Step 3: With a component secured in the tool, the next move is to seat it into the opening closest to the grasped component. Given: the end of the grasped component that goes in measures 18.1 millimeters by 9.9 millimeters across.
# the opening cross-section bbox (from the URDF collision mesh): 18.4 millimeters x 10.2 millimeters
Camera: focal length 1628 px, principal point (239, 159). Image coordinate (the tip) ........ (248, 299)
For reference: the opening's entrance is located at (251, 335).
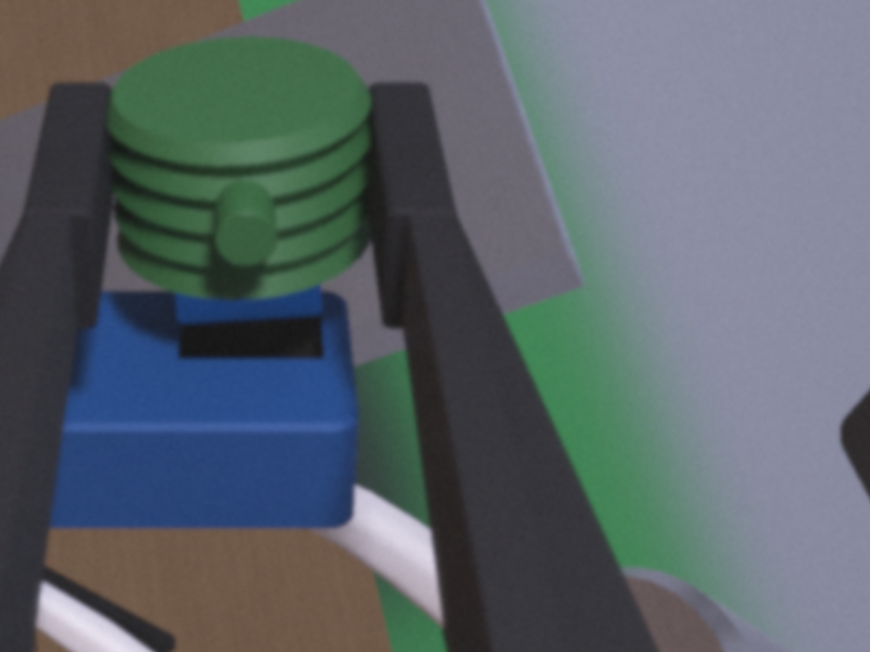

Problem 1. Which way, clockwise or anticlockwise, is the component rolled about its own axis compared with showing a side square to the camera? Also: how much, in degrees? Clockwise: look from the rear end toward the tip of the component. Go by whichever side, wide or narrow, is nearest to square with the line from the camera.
anticlockwise, 0.5°

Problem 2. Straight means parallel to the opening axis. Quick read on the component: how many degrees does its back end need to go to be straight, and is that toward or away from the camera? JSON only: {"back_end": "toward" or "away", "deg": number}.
{"back_end": "toward", "deg": 1.7}

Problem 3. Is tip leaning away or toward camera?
toward

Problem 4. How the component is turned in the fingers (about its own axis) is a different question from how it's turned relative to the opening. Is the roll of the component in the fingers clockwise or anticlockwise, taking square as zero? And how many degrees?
anticlockwise, 2.0°

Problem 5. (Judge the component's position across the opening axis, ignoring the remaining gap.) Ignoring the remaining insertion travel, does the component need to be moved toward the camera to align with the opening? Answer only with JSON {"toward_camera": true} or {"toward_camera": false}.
{"toward_camera": true}

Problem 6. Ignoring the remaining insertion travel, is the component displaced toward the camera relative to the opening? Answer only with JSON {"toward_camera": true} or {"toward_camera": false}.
{"toward_camera": false}

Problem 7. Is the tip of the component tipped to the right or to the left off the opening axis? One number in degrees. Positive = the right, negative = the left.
3.0
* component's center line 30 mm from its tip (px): (236, 89)
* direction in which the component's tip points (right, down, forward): [0.05, 0.88, 0.47]
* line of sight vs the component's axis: 57.1°
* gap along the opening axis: 3.7 mm
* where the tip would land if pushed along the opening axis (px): (248, 323)
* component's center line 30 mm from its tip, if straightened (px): (249, 92)
